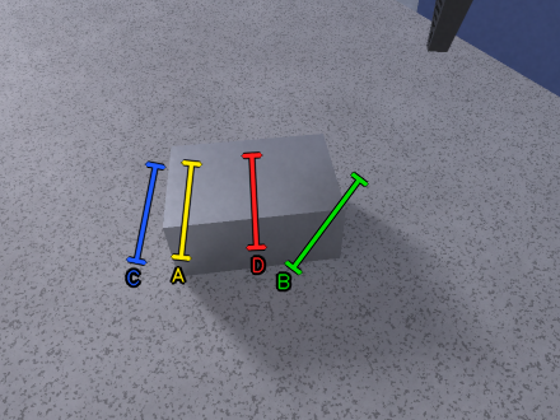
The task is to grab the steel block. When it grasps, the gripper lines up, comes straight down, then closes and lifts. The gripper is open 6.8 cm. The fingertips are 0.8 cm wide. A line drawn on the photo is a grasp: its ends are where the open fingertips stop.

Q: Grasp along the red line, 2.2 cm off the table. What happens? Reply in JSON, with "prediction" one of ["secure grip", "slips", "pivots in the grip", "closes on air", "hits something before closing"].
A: {"prediction": "secure grip"}
